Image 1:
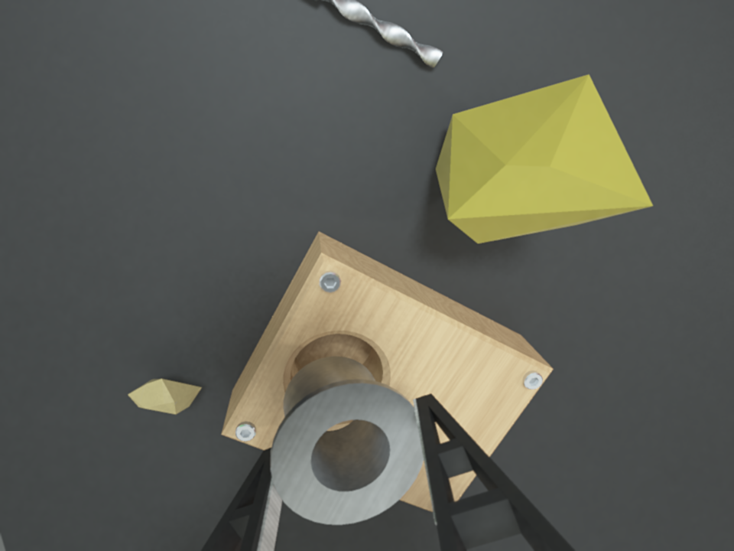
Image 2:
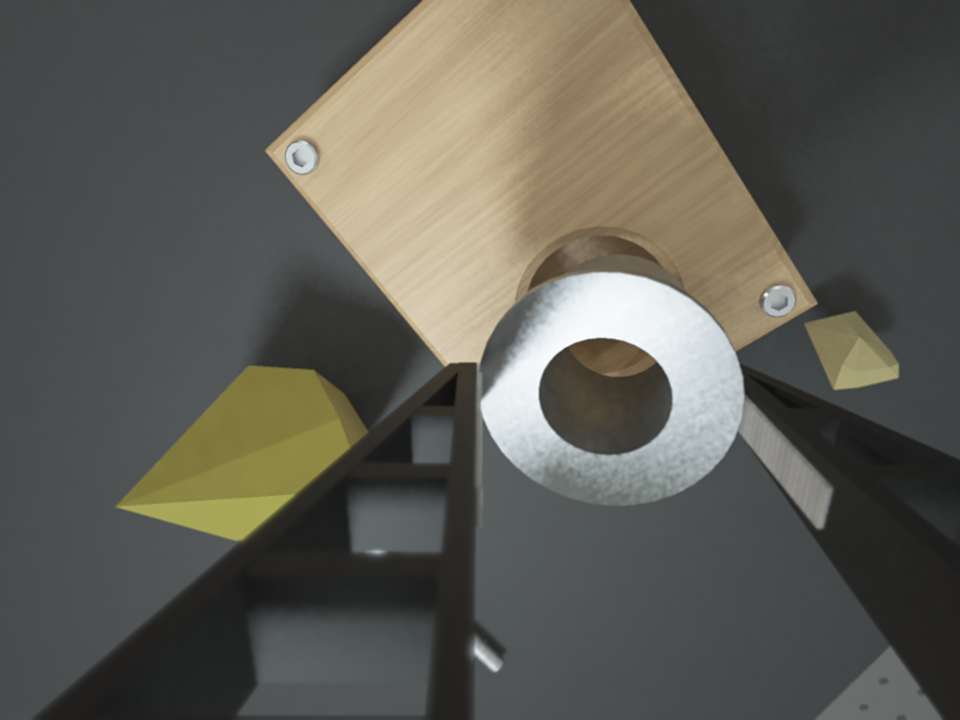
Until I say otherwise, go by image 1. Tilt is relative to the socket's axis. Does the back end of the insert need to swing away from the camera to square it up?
Yes

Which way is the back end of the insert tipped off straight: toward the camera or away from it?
The back end is tipped toward the camera.

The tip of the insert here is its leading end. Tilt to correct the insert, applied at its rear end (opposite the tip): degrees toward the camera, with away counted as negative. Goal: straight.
-5°

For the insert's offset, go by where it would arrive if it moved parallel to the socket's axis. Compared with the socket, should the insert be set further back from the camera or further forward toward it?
Further forward

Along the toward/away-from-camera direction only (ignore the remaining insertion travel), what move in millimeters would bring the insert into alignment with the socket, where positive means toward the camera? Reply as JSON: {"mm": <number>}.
{"mm": 1}

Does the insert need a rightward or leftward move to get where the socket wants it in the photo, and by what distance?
Rightward, 2 mm

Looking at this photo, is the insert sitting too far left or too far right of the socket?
It's sitting too far left.

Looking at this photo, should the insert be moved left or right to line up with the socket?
It should be moved right.

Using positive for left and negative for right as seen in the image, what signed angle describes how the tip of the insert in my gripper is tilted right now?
7°

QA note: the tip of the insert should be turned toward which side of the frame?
Right
